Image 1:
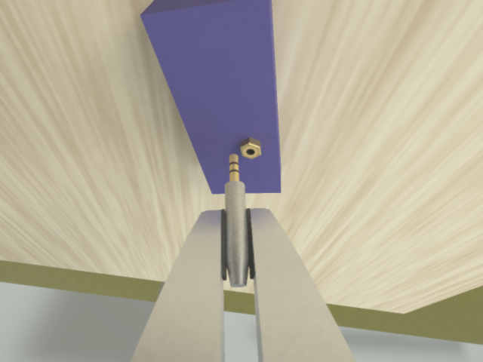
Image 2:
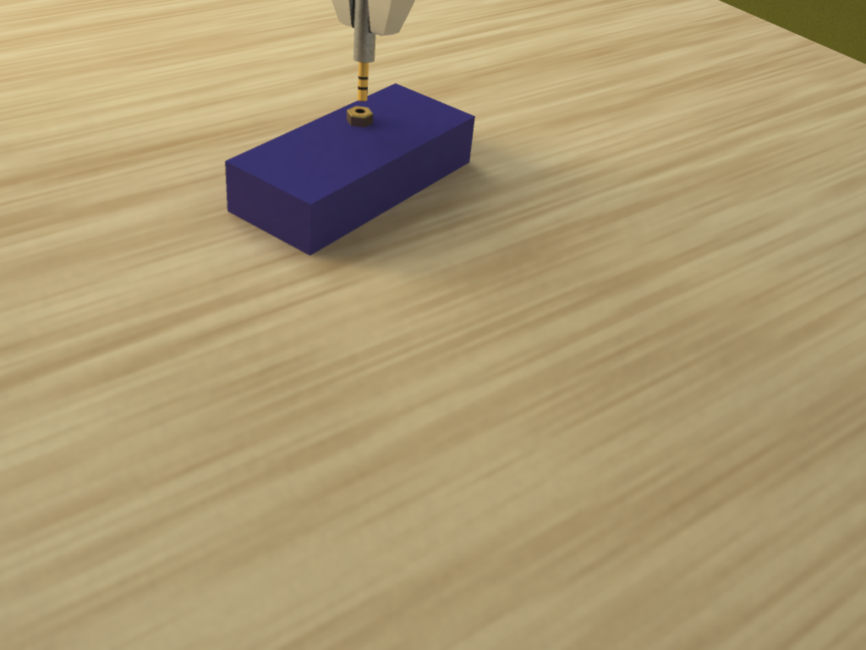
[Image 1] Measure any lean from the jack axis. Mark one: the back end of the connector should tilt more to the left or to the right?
left

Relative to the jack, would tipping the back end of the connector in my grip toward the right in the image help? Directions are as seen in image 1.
No

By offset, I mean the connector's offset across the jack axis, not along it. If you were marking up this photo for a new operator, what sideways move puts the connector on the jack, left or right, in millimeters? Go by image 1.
Right, 7 mm

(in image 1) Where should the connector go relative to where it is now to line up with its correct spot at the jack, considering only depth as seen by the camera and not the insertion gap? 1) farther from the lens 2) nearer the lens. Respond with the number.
1

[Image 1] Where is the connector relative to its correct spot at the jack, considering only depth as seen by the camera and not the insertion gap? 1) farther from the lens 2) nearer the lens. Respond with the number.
2

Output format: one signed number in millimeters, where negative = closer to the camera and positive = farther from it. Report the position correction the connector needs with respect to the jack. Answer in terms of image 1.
4

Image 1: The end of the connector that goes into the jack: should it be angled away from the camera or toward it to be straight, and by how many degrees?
Away from the camera, 6°

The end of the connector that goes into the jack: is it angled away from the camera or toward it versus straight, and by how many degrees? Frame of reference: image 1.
Toward the camera, 6°
